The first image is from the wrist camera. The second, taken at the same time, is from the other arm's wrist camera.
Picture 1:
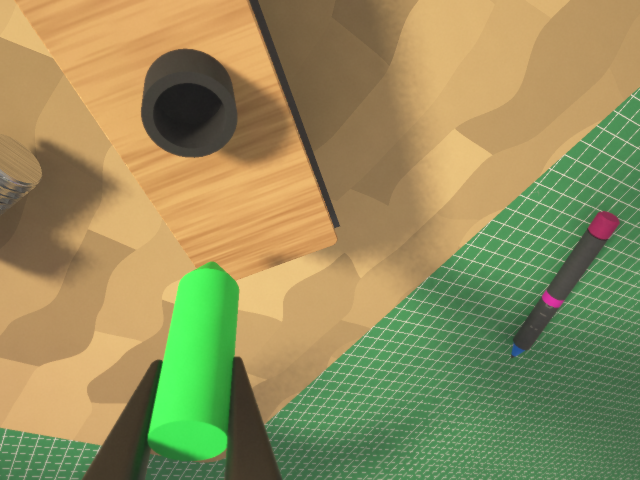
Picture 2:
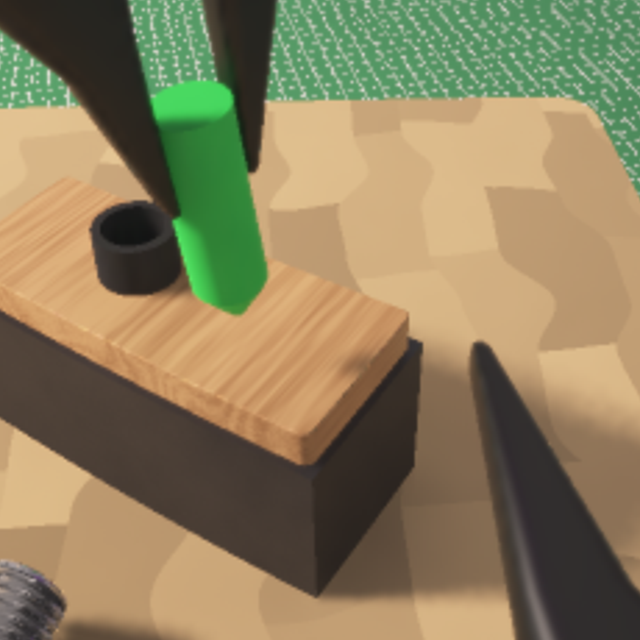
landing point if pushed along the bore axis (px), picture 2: [238, 320]
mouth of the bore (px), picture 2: [132, 225]
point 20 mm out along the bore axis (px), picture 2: [122, 149]
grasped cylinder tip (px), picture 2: [238, 310]
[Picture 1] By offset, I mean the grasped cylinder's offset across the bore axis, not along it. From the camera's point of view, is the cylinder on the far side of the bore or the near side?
The far side
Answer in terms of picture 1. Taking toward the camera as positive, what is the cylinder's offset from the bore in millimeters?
-40.2 mm
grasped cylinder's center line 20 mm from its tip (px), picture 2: [218, 233]
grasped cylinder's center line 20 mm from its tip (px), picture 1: [204, 326]
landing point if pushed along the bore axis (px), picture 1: [211, 259]
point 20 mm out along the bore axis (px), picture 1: [191, 168]
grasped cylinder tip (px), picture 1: [212, 265]
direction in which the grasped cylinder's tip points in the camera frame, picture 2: [0.09, 0.80, 0.59]
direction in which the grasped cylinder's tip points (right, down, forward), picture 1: [-0.07, -0.65, 0.76]
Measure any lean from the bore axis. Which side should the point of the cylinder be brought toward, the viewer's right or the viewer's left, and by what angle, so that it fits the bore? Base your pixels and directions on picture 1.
The viewer's left, 7.7°
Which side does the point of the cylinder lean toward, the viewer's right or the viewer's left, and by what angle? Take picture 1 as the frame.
The viewer's right, 7.7°
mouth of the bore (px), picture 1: [190, 117]
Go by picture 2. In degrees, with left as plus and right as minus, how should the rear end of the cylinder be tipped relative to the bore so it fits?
-6.9°
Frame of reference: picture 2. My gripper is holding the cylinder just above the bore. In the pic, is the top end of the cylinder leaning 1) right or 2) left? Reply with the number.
2
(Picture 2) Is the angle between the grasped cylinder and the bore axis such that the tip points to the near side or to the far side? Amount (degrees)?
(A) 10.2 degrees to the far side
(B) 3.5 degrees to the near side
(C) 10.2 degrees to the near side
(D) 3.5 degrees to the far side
D
